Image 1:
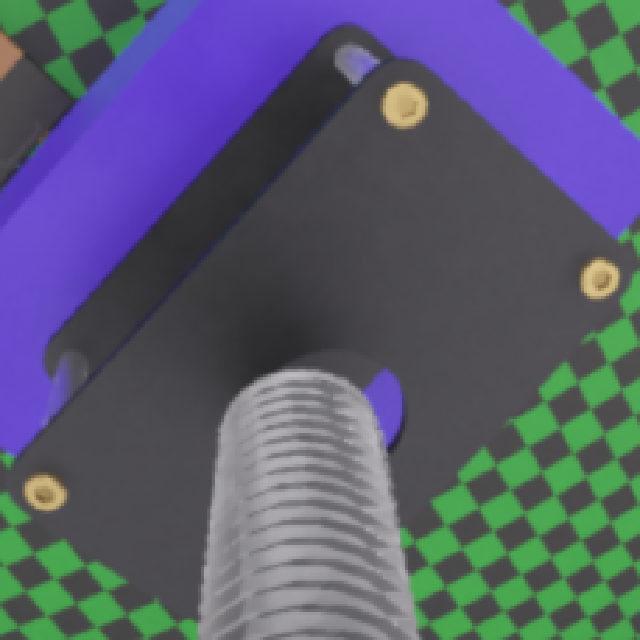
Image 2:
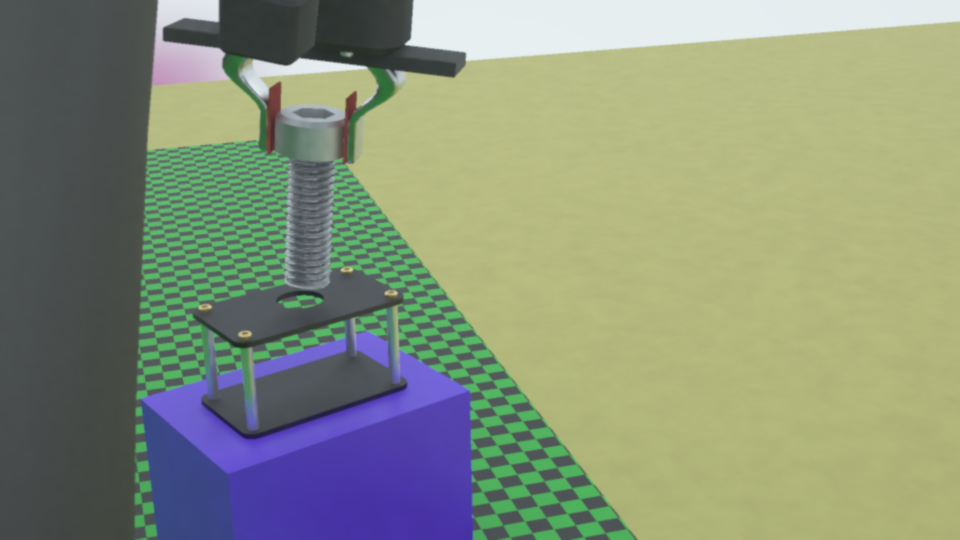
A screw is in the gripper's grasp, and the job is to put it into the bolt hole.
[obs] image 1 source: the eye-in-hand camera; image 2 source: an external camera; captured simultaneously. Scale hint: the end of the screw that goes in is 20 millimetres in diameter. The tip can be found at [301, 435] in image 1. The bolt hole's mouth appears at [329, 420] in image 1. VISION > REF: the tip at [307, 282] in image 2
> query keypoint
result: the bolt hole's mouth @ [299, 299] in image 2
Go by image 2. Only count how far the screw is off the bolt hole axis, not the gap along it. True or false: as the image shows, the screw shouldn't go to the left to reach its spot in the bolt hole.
False
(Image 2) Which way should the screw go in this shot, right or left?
It should go left.
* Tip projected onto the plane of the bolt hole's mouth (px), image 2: [308, 302]
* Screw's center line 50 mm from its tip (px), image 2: [311, 171]
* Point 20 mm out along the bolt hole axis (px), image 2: [296, 256]
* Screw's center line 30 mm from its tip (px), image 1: [306, 581]
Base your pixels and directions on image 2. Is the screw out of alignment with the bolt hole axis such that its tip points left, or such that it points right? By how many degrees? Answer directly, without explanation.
Left, 5.6 degrees
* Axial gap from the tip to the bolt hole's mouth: 9.5 mm
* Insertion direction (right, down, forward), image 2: [0.02, 0.93, 0.36]
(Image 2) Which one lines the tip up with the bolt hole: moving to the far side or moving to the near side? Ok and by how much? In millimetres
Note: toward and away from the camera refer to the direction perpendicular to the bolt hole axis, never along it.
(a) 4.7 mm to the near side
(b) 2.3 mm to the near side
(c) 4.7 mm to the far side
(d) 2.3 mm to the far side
c
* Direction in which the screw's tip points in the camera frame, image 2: [-0.08, 0.93, 0.37]
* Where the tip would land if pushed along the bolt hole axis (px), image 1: [292, 401]
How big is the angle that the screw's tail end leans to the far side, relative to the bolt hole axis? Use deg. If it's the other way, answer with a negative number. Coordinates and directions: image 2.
-1.6
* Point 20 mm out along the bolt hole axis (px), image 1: [354, 498]
